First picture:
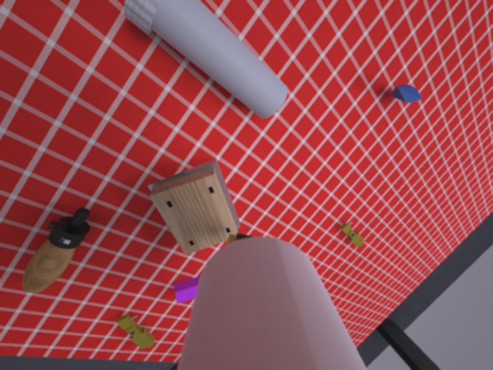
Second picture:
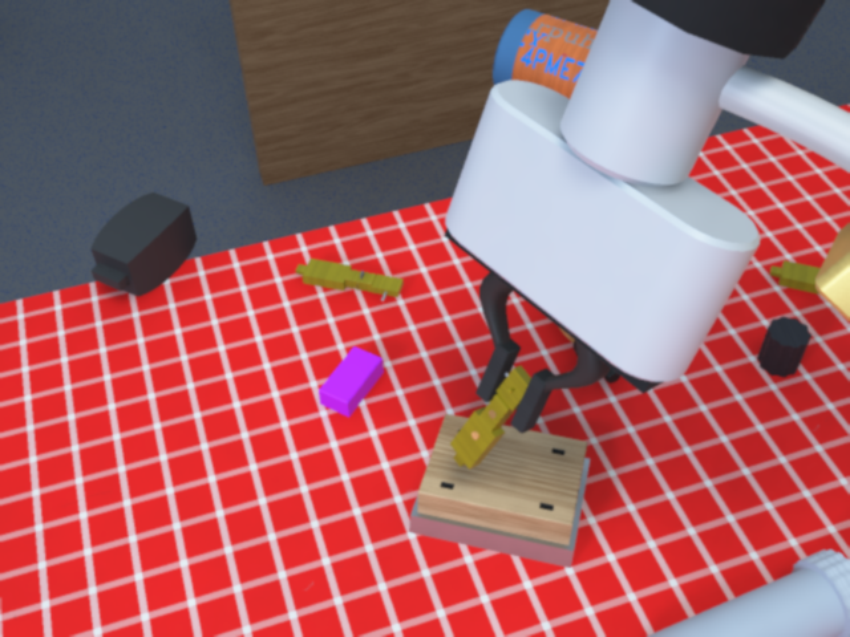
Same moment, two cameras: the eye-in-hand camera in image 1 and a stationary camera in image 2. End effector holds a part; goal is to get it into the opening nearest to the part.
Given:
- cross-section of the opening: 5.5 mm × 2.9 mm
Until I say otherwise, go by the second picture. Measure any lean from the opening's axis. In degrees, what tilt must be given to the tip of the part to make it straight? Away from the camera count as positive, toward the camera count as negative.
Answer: -5°
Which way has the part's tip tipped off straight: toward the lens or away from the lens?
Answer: Away from the lens, by 5°.
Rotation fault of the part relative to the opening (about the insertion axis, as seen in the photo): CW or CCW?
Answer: CW
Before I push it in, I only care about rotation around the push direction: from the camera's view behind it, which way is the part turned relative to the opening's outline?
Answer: Clockwise
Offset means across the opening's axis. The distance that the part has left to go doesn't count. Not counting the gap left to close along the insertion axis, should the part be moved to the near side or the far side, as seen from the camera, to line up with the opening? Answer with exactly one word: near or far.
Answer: far
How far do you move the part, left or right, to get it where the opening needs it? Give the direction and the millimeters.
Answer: 4.2 mm left
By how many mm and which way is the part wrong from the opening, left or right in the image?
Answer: 4.2 mm right
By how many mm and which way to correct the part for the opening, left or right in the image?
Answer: 4.2 mm left
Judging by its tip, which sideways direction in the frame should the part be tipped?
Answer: Right
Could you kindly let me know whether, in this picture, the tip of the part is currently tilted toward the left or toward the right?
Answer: The tip is tilted toward the left.
